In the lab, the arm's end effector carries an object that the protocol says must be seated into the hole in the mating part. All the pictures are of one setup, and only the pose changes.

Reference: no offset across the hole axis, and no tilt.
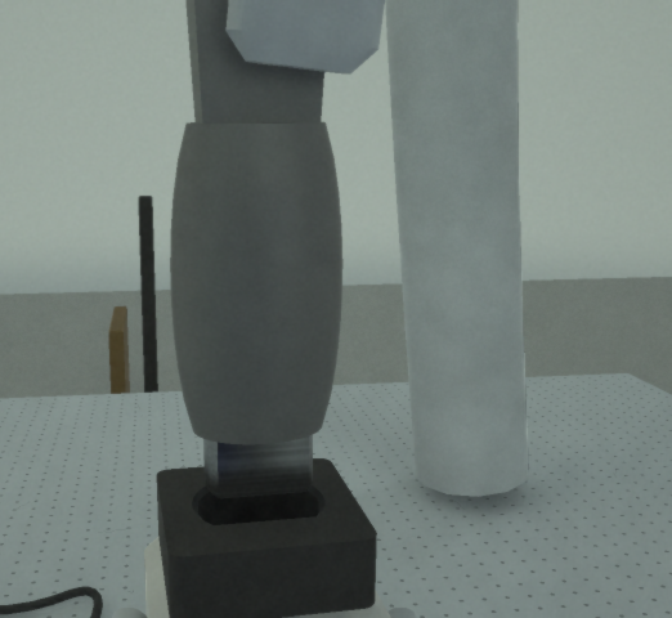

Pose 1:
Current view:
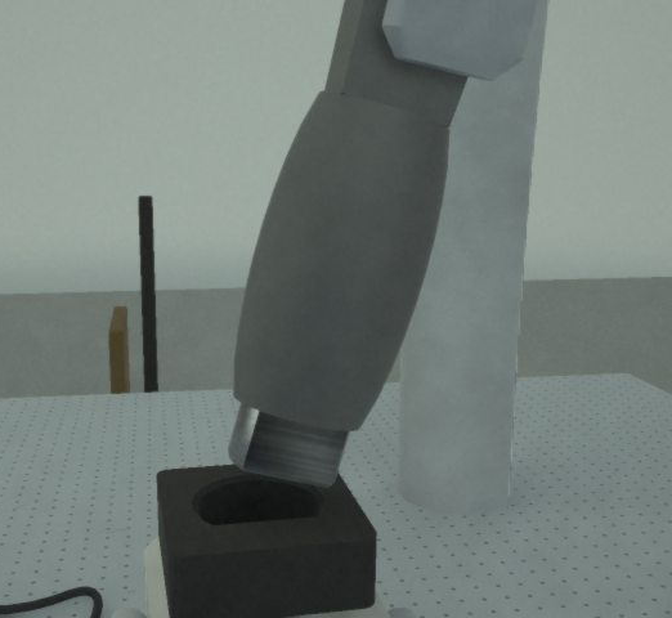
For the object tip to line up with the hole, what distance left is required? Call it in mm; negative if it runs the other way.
2
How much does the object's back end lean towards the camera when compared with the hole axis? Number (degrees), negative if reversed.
-6.1
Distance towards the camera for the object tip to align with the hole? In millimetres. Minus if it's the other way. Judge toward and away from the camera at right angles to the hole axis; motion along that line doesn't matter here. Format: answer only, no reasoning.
-2
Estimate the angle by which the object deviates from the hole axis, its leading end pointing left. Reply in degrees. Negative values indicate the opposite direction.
16.0
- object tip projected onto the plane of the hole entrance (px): [280, 511]
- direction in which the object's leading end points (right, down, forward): [-0.27, 0.96, 0.12]
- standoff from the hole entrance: 4 mm

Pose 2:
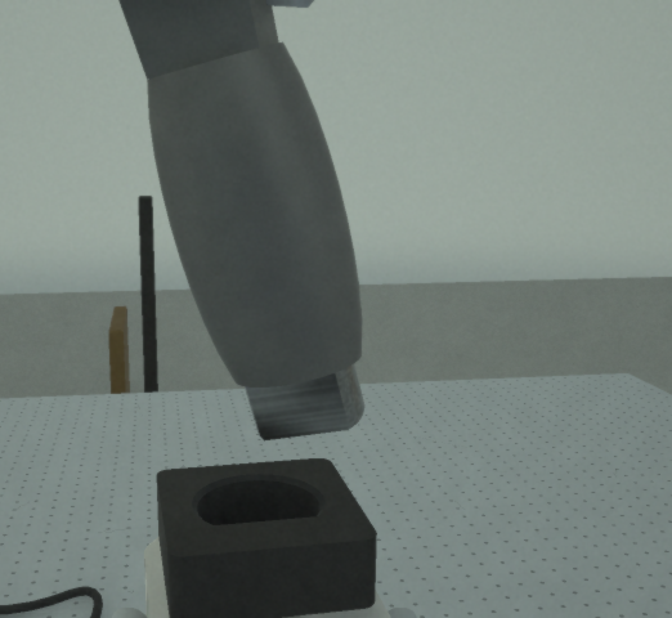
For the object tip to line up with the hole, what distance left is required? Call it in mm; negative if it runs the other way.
5
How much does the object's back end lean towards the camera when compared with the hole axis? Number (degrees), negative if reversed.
2.3
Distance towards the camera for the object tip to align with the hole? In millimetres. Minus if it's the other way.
0
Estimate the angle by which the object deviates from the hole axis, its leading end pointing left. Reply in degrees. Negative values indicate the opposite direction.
-14.7
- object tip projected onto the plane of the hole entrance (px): [311, 502]
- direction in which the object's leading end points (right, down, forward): [0.26, 0.93, 0.25]
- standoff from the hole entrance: 8 mm

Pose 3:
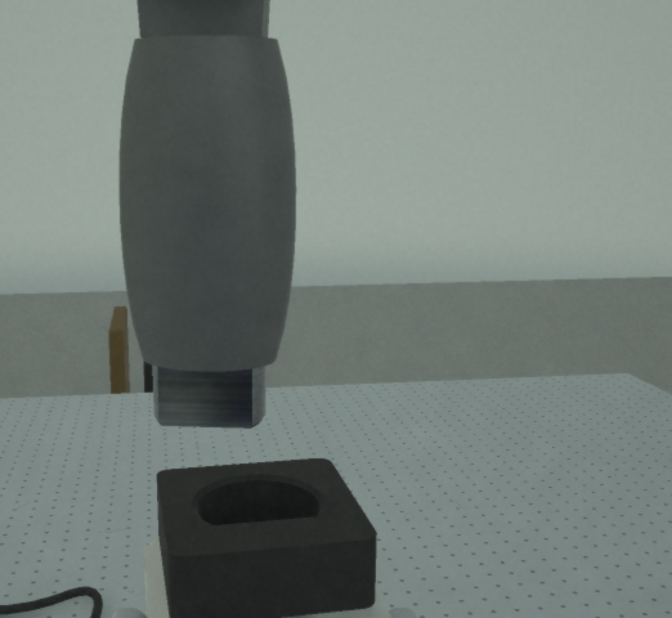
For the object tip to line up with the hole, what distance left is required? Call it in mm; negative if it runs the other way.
-4
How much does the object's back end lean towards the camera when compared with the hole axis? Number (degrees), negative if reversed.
-1.0
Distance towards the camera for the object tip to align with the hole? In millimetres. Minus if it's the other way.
0
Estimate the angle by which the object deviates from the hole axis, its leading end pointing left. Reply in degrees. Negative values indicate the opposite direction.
0.4
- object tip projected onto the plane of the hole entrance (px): [211, 504]
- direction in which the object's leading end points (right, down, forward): [0.00, 0.98, 0.21]
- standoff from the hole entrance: 8 mm

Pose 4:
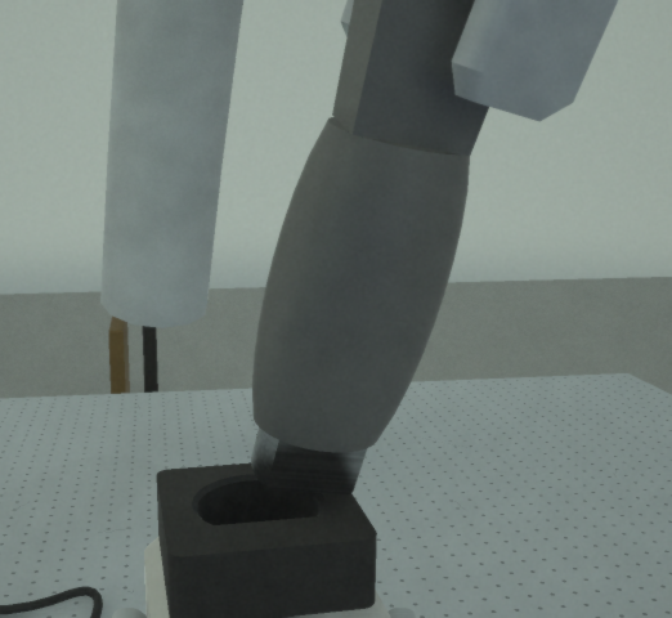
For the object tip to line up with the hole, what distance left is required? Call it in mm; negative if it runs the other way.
4
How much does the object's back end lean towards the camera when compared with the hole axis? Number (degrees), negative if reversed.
10.7
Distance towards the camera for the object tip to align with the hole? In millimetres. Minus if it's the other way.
1
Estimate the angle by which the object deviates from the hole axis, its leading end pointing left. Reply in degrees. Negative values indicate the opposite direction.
13.0
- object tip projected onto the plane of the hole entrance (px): [302, 497]
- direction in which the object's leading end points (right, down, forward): [-0.22, 0.89, 0.40]
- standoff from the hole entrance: 2 mm

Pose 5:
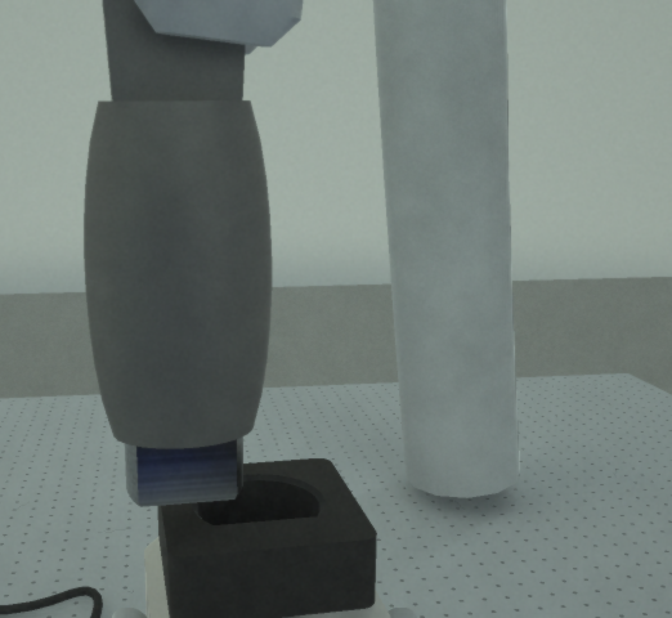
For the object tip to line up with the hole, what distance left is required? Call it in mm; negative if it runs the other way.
-6
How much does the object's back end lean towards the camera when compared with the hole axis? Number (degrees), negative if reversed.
0.0
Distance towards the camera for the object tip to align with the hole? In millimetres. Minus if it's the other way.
-5
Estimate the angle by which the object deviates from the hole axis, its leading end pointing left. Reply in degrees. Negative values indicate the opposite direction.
0.0
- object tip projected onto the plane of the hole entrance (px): [186, 528]
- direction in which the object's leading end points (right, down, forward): [0.00, 0.97, 0.23]
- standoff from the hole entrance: 4 mm

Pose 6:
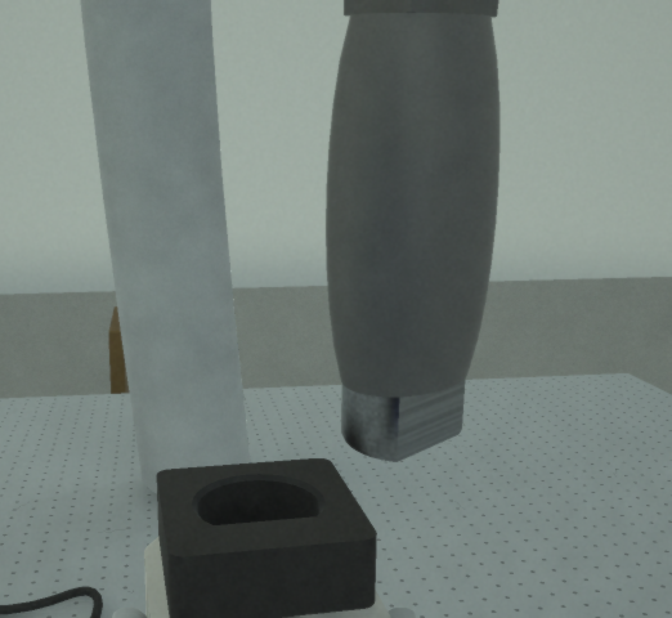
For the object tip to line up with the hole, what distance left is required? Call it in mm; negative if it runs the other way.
12
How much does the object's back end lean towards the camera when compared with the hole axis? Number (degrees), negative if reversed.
2.6
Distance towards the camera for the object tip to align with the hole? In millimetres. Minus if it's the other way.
-7
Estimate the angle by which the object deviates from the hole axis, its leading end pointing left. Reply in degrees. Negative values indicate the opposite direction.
0.4
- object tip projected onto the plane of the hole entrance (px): [398, 543]
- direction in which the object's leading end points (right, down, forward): [0.00, 0.96, 0.27]
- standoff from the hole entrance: 9 mm

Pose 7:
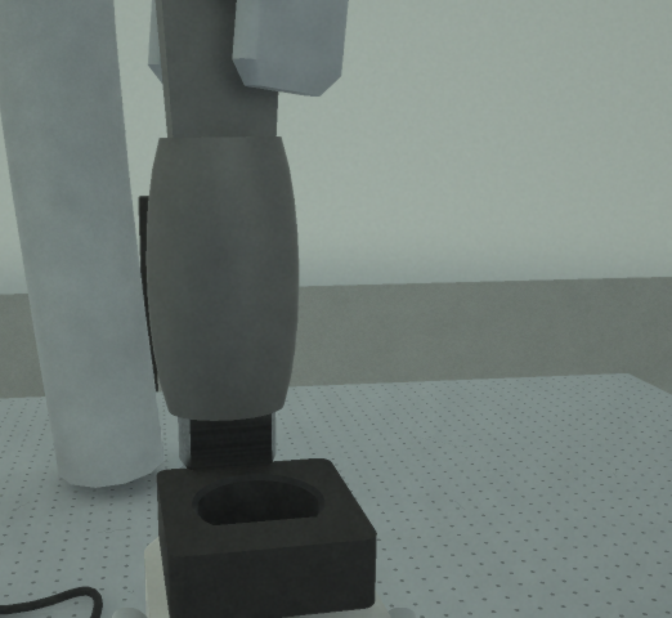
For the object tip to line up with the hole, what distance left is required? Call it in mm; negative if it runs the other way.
-3
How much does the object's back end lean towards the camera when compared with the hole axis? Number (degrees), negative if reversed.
-1.8
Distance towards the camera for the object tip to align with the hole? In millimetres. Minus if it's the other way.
10
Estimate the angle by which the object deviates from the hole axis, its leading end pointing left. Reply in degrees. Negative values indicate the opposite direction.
-0.5
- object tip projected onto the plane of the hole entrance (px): [227, 460]
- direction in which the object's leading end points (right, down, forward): [0.01, 0.98, 0.19]
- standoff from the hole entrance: 0 mm
